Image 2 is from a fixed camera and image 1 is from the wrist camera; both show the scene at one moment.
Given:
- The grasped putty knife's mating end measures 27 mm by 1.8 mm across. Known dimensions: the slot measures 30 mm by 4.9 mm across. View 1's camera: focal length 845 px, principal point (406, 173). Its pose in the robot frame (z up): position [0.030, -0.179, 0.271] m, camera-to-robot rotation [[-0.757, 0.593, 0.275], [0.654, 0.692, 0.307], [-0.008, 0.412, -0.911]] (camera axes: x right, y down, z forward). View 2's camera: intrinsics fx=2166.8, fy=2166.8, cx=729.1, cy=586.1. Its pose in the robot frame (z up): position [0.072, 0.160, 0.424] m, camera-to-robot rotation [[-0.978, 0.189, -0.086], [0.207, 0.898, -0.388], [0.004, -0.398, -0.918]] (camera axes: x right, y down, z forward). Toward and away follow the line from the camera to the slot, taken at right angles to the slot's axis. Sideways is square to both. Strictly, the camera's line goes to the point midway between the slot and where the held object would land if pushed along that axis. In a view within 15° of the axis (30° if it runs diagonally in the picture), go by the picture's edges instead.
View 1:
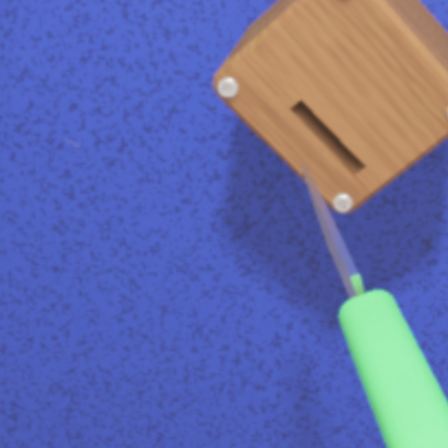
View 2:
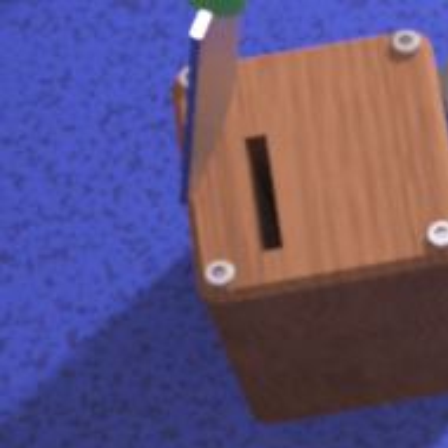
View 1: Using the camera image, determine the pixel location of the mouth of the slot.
(328, 138)
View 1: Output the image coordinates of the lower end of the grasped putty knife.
(311, 192)
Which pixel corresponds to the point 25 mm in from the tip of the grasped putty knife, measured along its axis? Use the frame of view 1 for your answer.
(327, 228)
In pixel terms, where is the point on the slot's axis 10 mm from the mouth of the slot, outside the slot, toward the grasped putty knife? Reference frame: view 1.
(325, 150)
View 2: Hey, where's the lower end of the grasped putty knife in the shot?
(204, 167)
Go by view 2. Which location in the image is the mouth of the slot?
(263, 192)
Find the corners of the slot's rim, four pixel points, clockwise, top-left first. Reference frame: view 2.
(244, 138), (266, 134), (283, 248), (260, 252)
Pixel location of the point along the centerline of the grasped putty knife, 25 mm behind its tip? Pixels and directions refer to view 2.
(209, 109)
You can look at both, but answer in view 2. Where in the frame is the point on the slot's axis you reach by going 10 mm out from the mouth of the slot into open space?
(254, 166)
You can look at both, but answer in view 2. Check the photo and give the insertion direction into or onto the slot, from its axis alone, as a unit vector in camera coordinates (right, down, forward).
[0.00, 0.40, 0.92]
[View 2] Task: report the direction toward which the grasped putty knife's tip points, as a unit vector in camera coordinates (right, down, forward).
[-0.26, 0.28, 0.92]
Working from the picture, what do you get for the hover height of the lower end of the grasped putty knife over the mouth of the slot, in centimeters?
1.9
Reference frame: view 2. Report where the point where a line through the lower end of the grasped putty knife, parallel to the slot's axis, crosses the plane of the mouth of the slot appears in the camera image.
(224, 219)
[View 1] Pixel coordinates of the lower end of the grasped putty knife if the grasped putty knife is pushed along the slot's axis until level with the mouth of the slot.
(318, 166)
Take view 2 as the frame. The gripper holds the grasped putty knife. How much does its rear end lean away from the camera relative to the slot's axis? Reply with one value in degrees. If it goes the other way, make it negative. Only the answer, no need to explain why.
-12
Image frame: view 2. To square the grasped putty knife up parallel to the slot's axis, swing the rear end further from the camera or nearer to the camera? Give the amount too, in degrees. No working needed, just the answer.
12° further
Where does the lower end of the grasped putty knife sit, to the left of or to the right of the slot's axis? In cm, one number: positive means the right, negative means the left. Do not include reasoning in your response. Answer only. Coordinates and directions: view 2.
-1.0
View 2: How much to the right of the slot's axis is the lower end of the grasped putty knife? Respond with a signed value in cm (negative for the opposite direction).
-1.0
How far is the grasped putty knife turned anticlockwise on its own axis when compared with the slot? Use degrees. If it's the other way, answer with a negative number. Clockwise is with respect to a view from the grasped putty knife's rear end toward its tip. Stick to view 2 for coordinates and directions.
-27
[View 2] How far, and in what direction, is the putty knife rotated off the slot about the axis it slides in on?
27 degrees clockwise
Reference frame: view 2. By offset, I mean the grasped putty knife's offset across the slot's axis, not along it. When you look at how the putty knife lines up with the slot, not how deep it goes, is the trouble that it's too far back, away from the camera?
No
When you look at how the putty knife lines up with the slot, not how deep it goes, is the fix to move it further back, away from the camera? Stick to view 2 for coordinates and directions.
Yes
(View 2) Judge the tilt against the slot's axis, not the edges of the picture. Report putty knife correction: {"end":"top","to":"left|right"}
{"end":"top","to":"left"}
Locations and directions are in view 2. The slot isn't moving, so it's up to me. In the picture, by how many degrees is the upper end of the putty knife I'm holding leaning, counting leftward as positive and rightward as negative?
-12°
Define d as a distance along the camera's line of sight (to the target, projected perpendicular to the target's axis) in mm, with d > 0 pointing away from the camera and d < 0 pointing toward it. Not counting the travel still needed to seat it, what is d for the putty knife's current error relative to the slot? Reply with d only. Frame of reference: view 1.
10
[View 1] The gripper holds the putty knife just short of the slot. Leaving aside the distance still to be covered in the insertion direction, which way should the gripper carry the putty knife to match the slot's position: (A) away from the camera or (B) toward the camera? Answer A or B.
B
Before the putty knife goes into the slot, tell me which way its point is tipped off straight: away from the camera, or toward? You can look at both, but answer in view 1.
Away
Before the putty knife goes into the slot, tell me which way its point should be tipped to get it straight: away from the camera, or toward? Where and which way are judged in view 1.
Toward
